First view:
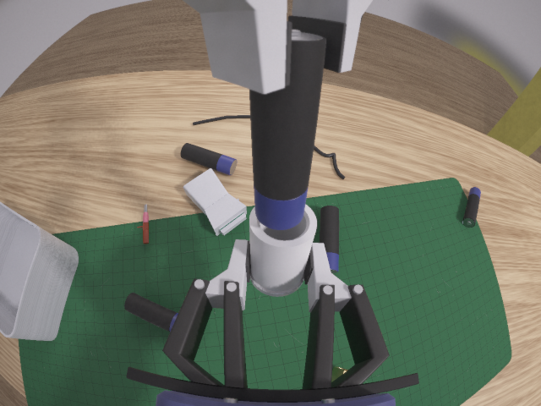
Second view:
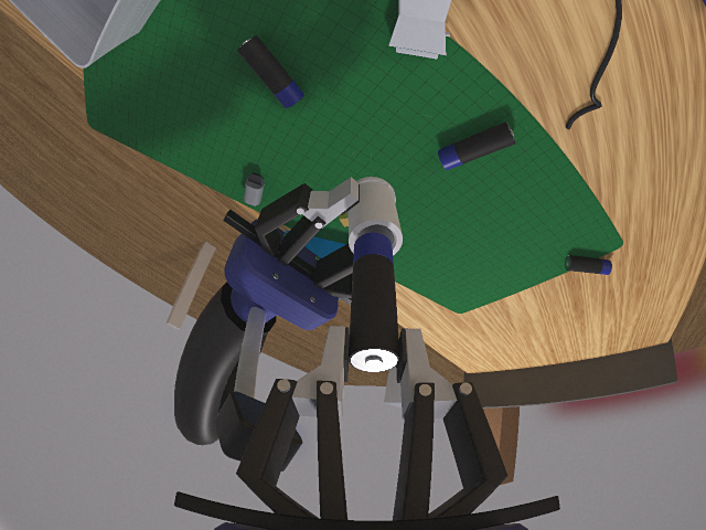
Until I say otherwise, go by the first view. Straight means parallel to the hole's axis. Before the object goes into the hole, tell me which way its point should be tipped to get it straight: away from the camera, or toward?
Toward
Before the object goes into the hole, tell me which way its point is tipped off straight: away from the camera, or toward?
Away
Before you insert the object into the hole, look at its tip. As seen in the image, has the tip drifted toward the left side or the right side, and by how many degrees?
The right side, 1.7 degrees
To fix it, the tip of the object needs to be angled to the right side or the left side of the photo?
It needs to be angled to the left side.
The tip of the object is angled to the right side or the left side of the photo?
It is angled to the right side.
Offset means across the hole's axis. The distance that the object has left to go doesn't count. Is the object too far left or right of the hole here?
left
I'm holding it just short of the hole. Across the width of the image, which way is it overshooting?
To the left.
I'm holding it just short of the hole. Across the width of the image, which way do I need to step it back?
To the right.
